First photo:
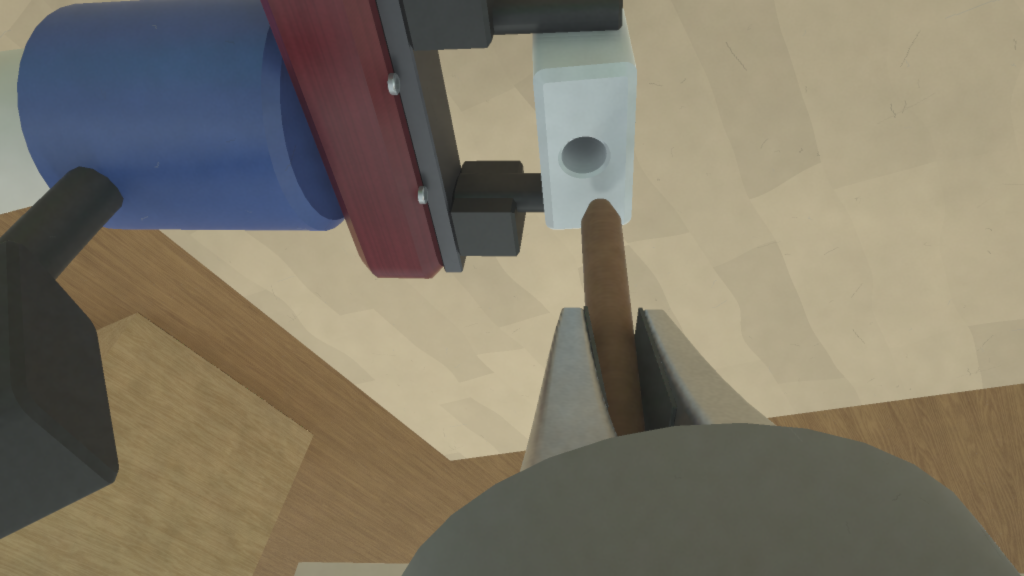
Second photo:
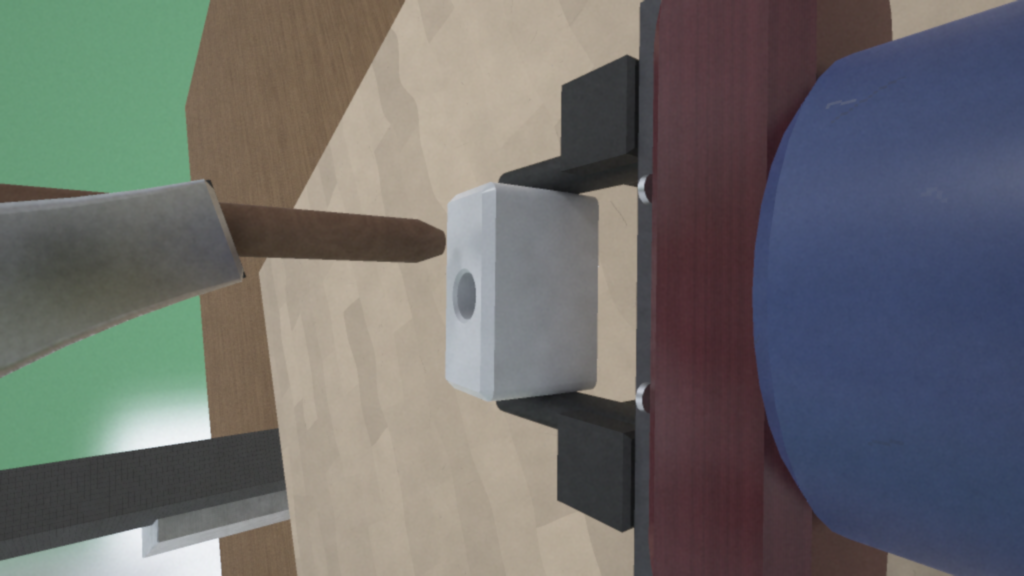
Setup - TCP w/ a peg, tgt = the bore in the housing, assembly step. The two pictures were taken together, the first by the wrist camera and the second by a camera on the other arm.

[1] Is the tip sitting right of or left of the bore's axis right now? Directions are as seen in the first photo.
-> right
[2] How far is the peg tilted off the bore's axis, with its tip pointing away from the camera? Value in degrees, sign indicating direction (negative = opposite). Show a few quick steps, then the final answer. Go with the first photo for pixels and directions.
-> If it were straight, the peg would be seen about 41° from end-on
It's seen about 41° from end-on
Its back end leans 41 - 41 = 0°
Answer: 0
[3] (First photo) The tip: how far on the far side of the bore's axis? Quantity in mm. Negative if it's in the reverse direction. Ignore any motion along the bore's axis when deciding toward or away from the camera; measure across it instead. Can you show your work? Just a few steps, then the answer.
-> The first photo: tip at (599, 207), bore at (584, 157)
The second photo: tip at (440, 242), bore at (463, 295)
Let g be the gap along the axis, d the offset away from the first photo's camera, and s the offset to the right in the first photo
s ≈ 2.5 mm
In the first photo it looks 12.3 mm out along the axis: 0.6 g + 0.8 d - 0.01 s = 12.3
In the second photo it looks 5.3 mm out along the axis: 0.9 g + 0.02 d + 0.43 s = 5.3
Solving: g = 4.4 mm, d = 12.1 mm
Answer: 12.1
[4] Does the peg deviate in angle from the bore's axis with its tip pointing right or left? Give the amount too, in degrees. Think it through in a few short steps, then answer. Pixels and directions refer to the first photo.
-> Tip at (599, 207)
50 mm back along its center line: (613, 376)
If it were straight, that would be at (618, 376)
The difference has a component of 4.9 px left
At about 5.22 px/mm, that's 4.9 / 5.22 = 0.9 mm
Its back end leans asin(0.9 / 50) = 1° that way, so its tip points right
Answer: right, 1°
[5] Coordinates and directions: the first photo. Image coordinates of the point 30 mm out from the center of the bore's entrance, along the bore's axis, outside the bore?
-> (592, 246)
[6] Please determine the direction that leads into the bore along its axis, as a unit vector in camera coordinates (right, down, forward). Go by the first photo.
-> [0.02, -0.74, 0.67]
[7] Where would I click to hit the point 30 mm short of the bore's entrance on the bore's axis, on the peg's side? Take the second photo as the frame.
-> (323, 295)
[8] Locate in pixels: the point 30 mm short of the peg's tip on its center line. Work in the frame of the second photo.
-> (297, 234)
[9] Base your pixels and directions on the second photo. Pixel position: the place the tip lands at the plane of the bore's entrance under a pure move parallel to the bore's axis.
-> (458, 243)
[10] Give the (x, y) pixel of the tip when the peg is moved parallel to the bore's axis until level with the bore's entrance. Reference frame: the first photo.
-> (598, 195)
